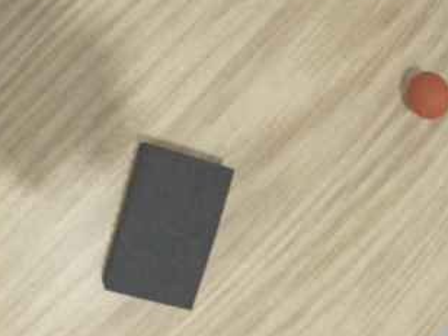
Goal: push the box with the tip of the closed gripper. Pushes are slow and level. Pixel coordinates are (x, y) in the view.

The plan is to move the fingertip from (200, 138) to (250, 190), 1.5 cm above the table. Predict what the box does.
It slides, and turns clockwise by about 20° (seen from above).
